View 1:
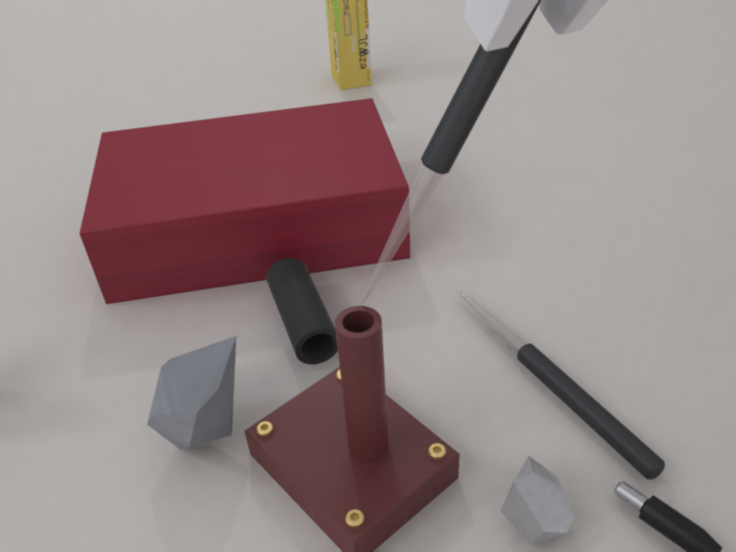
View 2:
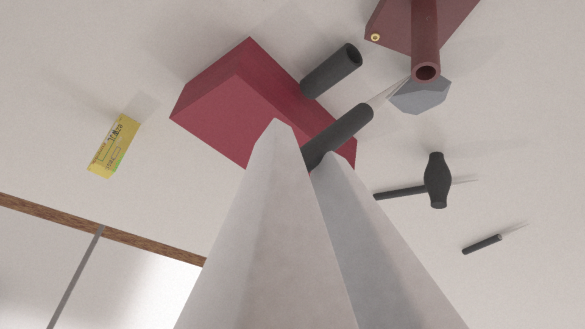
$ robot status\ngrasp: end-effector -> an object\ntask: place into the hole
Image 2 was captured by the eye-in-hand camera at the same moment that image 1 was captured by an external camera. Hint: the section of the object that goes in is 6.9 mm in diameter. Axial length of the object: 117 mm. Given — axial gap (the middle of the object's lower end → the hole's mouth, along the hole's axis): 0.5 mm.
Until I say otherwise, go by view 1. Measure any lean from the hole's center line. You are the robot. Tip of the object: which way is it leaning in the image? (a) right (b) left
b

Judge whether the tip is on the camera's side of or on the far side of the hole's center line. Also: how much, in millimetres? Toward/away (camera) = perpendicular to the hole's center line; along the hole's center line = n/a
Far side, 8 mm

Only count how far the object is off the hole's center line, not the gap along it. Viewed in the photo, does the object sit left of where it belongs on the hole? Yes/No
No

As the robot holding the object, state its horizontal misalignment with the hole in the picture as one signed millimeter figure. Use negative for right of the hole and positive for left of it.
-2 mm

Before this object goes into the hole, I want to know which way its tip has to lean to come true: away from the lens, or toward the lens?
Away from the lens

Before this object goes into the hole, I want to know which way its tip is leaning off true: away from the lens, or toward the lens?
Toward the lens
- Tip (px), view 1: (362, 302)
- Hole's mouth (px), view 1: (358, 321)
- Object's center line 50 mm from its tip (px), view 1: (439, 157)
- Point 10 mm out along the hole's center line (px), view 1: (356, 296)
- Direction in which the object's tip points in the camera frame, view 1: [-0.43, 0.83, 0.36]
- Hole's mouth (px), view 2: (425, 73)
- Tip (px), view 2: (409, 76)
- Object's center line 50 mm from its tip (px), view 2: (361, 114)
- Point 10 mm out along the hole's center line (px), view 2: (426, 87)
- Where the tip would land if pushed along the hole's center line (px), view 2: (409, 76)
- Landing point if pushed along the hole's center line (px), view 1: (362, 303)

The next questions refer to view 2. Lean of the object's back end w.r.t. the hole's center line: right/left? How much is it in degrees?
Left, 21.7 degrees

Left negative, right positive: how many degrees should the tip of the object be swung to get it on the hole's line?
-21.7°
